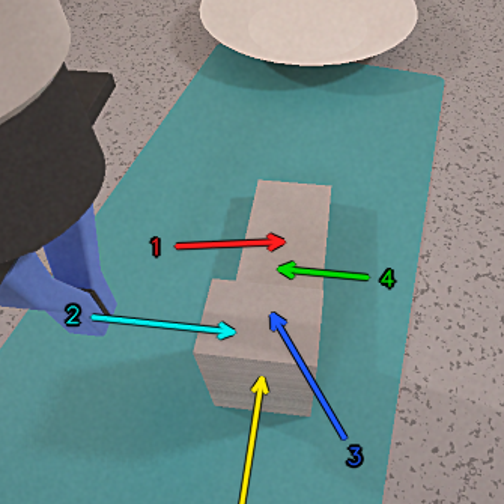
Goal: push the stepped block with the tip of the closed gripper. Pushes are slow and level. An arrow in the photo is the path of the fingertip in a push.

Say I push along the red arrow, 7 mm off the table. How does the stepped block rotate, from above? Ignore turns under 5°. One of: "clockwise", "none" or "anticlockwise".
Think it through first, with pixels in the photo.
The push goes from (177, 246) to (282, 241).
In the photo, it goes mostly right.
The center of mass is at (274, 304). Projected to the push's height, it's at (275, 318).
The push's line passes above the center of mass.
Pushing right, above the center of mass, turns it clockwise.
Answer: clockwise
